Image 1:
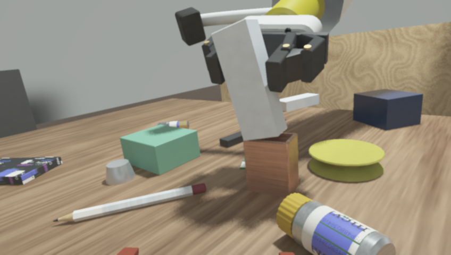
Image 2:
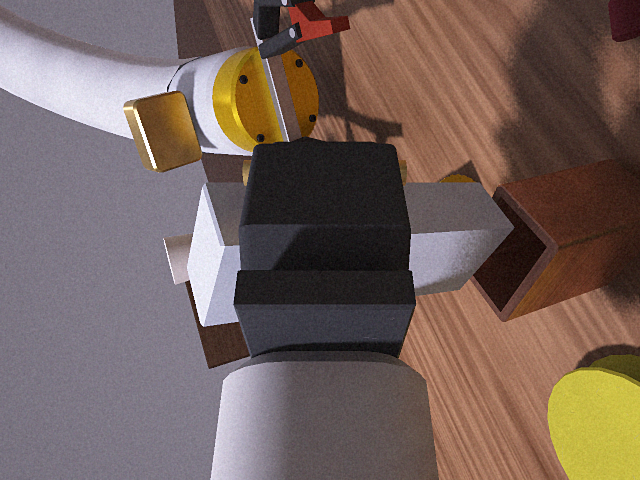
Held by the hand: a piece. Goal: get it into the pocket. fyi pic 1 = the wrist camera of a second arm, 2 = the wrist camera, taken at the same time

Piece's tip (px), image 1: (265, 134)
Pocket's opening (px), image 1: (270, 136)
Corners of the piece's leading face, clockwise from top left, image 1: (245, 140), (254, 133), (286, 128), (278, 136)
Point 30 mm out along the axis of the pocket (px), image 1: (268, 100)
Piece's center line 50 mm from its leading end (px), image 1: (247, 72)
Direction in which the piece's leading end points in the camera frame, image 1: [0.30, 0.94, 0.18]
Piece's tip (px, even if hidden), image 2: (471, 238)
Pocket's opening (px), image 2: (500, 256)
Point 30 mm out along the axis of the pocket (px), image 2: (417, 281)
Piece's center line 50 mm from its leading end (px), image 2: (332, 248)
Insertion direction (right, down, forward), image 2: [0.91, -0.23, 0.33]
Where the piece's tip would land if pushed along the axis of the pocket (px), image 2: (482, 234)
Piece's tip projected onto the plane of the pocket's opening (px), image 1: (265, 140)

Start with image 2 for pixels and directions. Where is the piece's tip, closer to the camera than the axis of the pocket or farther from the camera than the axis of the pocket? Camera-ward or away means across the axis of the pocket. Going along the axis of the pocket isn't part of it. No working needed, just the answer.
Farther

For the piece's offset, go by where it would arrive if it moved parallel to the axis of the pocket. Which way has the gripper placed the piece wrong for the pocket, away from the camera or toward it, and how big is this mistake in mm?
Away from the camera, 5.1 mm.

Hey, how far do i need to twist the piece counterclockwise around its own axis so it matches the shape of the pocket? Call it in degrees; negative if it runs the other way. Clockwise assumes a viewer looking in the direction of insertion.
3

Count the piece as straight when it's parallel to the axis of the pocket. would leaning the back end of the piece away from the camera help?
yes

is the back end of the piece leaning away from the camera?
no

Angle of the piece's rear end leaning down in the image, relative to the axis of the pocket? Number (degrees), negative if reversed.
-8

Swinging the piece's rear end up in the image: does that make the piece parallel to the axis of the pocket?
No
